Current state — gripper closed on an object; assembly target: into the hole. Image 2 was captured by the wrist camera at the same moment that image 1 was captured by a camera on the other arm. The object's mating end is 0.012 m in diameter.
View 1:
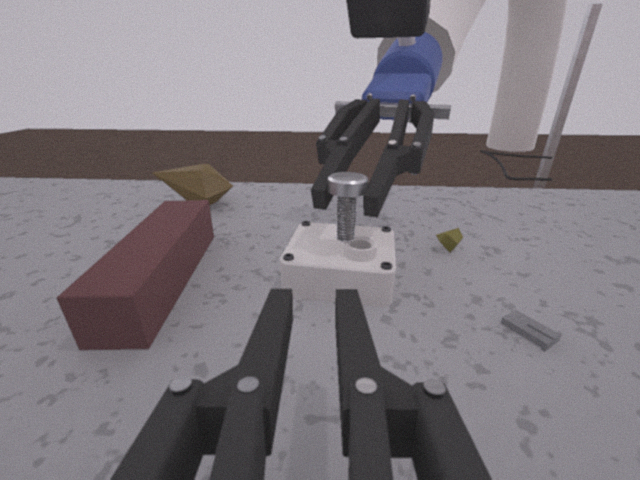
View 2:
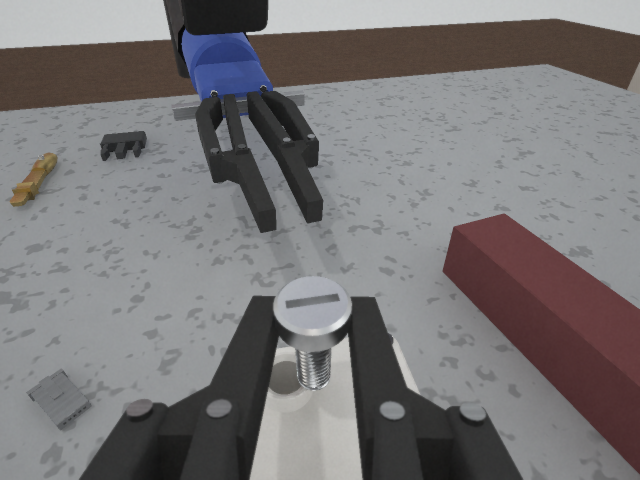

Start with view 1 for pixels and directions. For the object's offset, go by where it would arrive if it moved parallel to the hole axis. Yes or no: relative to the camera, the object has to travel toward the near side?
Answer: Yes

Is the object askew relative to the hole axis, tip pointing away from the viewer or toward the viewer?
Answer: toward

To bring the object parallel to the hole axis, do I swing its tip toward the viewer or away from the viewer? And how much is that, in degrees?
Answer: away, 1.8°
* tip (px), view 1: (345, 238)
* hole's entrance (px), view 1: (360, 242)
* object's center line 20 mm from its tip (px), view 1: (346, 207)
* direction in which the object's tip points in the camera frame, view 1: [-0.01, 0.90, 0.43]
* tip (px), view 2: (313, 375)
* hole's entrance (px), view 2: (285, 374)
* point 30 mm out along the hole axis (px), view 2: (280, 316)
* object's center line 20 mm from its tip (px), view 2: (313, 340)
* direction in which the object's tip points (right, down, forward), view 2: [0.00, 0.78, 0.63]
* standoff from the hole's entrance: 0.3 mm
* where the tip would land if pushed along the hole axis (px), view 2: (313, 376)
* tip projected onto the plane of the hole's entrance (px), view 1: (345, 239)
